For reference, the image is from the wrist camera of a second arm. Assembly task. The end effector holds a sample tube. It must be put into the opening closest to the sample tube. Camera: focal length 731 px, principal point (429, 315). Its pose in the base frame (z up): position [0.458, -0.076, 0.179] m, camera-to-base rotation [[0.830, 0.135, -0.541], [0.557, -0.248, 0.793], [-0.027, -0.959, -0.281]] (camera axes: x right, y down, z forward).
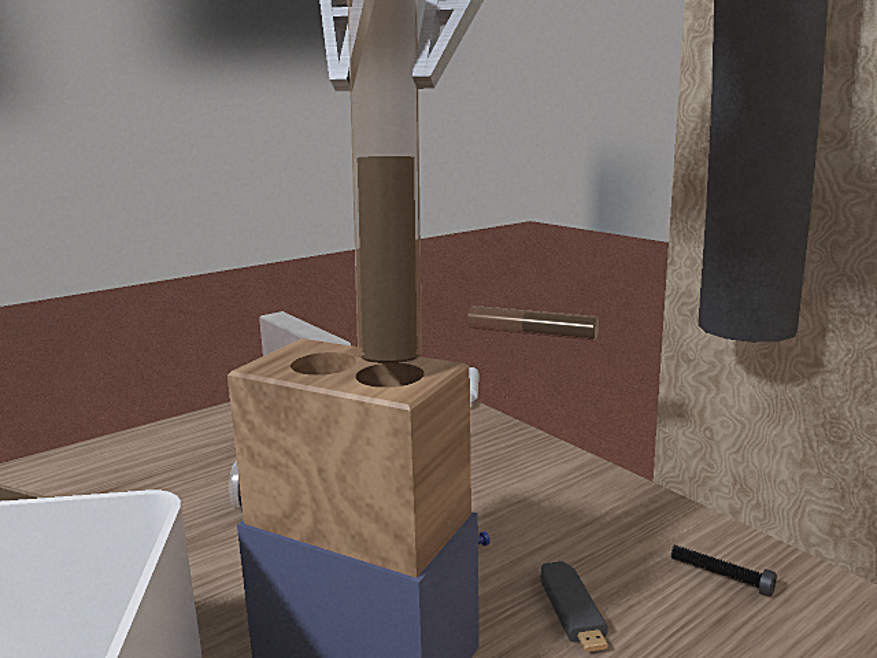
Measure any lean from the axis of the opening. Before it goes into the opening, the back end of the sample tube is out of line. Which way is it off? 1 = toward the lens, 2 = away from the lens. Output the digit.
2

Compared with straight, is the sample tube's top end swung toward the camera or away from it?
The top end is swung away from the camera.

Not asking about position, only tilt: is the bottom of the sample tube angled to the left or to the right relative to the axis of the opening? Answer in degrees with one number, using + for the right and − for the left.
-1

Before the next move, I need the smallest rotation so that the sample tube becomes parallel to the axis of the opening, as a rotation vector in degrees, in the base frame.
[6, 3, 0]

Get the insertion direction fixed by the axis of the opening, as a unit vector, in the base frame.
[0.00, 0.00, -1.00]

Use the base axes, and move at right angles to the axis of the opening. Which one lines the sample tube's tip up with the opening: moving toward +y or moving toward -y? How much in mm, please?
0.8 mm -y

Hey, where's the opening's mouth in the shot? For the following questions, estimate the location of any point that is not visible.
(390, 374)

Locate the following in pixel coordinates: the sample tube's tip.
(389, 356)

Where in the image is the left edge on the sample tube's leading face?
(361, 357)

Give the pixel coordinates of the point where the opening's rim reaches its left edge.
(355, 376)

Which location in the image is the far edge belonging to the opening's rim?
(389, 362)

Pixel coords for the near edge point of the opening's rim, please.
(390, 387)

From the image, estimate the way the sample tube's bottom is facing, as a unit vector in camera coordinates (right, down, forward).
[0.01, 0.99, 0.17]

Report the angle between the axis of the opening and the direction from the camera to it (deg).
69

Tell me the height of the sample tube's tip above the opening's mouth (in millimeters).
5.2

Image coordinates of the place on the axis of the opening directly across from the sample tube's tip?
(389, 357)

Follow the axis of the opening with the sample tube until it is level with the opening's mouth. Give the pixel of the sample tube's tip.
(390, 373)

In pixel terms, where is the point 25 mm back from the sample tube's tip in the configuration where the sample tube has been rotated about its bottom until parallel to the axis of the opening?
(386, 271)

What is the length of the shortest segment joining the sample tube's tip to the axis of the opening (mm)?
0.8
